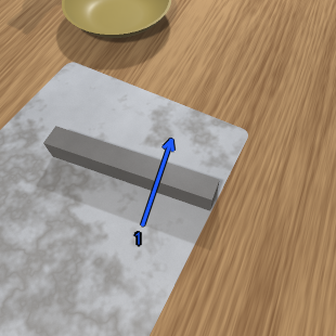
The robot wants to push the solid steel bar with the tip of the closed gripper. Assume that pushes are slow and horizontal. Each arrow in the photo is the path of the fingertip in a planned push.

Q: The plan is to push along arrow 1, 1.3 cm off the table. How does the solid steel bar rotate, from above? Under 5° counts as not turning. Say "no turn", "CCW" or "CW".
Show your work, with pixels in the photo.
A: The push goes from [142, 224] to [171, 140].
In the photo, it goes mostly up.
The center of mass is at [131, 167].
The push's line passes right of the center of mass.
Pushing up, right of the center of mass, turns it counterclockwise.
Answer: CCW
